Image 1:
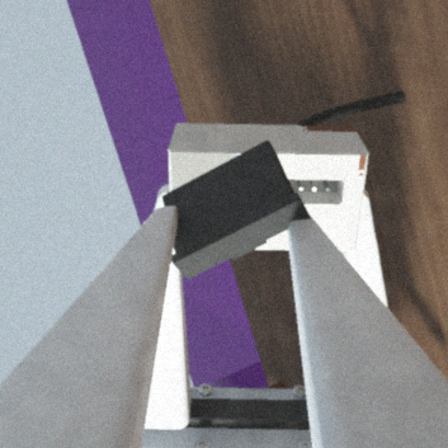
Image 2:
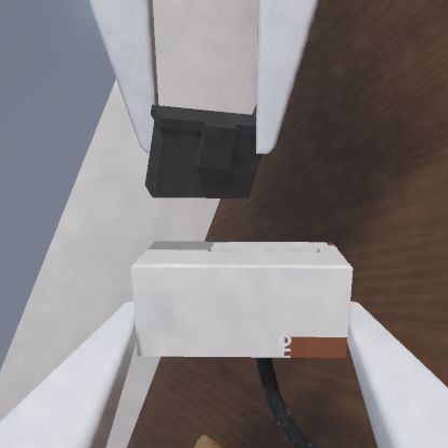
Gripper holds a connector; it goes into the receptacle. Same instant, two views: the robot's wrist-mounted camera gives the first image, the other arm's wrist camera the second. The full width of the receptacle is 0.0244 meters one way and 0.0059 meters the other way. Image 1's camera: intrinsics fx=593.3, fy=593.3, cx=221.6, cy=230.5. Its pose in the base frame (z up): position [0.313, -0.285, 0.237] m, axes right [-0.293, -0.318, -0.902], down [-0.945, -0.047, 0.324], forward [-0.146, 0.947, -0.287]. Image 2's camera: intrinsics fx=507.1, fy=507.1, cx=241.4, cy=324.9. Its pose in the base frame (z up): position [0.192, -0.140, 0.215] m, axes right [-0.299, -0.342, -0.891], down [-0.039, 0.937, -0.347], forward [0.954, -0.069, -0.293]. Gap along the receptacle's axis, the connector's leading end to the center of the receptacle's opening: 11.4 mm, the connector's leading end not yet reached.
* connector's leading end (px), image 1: (219, 175)
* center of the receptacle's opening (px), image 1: (287, 191)
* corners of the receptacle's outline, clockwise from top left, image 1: (232, 178), (344, 180), (342, 204), (232, 202)
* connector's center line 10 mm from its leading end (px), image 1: (231, 211)
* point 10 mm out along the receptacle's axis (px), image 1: (291, 210)
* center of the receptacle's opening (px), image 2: (264, 249)
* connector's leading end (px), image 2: (198, 192)
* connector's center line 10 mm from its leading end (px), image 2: (207, 151)
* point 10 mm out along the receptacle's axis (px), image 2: (264, 203)
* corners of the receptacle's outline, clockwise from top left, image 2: (209, 246), (317, 247), (321, 252), (207, 251)
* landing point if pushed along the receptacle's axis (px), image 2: (199, 242)
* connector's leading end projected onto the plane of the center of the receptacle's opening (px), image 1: (220, 155)
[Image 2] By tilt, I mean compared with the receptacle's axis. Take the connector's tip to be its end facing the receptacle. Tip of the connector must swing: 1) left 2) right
2
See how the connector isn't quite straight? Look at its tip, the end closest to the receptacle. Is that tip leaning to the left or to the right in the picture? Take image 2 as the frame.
Left
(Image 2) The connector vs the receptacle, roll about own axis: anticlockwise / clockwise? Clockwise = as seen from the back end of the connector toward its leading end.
anticlockwise
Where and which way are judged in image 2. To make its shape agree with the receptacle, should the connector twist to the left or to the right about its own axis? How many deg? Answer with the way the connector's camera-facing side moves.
left, 29 degrees
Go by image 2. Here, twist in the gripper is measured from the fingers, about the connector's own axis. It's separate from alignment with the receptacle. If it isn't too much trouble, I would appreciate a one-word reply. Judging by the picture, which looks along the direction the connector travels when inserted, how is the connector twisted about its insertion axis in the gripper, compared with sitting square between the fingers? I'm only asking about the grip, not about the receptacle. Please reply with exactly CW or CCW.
CCW
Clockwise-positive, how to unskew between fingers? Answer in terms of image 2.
+26°
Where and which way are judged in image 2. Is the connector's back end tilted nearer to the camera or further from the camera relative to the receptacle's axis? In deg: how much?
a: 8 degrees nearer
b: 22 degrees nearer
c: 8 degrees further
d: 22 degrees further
b
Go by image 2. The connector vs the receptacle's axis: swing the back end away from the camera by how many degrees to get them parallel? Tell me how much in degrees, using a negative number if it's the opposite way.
+22
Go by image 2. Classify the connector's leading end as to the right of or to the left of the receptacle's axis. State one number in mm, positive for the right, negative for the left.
-15
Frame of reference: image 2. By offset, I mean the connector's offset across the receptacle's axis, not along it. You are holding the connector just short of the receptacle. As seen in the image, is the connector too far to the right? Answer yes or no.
No
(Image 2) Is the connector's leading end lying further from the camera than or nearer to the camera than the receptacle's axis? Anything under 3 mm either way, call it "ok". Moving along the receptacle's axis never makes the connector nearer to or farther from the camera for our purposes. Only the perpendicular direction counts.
further
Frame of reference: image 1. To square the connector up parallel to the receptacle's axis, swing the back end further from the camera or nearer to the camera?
nearer
